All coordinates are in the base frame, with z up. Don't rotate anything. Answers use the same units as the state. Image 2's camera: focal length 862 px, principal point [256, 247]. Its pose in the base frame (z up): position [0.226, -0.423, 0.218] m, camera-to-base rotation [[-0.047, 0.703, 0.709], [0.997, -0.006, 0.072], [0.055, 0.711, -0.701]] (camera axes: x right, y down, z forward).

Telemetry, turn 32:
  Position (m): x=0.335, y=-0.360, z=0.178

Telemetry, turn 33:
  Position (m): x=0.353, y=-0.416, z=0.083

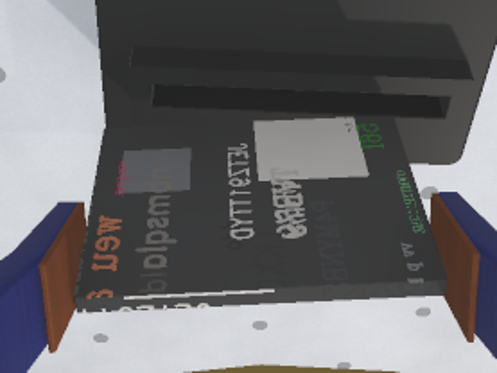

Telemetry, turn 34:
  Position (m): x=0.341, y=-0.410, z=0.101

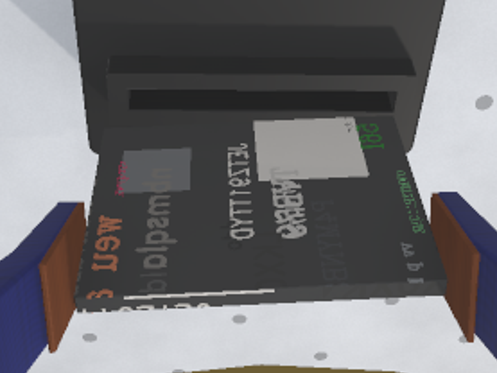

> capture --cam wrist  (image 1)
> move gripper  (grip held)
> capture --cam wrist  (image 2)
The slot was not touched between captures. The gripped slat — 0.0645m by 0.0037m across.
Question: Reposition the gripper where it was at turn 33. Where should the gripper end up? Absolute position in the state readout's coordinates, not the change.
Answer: x=0.353, y=-0.416, z=0.083

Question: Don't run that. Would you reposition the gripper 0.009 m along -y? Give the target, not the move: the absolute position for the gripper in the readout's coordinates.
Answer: x=0.341, y=-0.419, z=0.101
